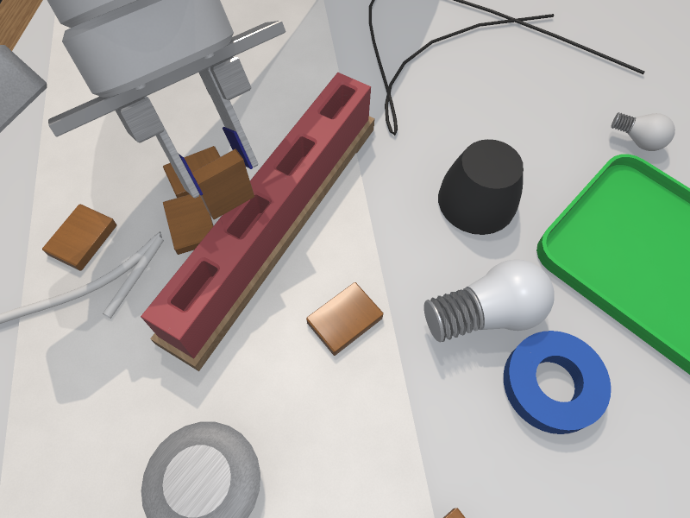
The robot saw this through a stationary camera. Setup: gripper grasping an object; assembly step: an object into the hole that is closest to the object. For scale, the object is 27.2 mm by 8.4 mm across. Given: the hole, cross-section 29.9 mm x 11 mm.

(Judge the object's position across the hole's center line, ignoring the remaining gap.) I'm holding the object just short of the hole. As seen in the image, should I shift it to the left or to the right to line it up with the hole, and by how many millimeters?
To the right, 7 mm
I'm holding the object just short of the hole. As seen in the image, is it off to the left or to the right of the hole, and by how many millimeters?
To the left, 7 mm
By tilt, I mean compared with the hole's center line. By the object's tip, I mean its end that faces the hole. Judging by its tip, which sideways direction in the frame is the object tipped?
Right
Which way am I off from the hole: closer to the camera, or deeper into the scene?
Deeper into the scene.
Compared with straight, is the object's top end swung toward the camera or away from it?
The top end is swung toward the camera.
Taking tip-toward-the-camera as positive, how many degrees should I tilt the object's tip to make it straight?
1.7 degrees
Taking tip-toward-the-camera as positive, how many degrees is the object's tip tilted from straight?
-1.7 degrees
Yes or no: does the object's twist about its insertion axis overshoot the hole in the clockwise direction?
Yes
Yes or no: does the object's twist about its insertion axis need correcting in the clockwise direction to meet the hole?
No
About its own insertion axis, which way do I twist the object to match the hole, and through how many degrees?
Counterclockwise, through 25.4 degrees.
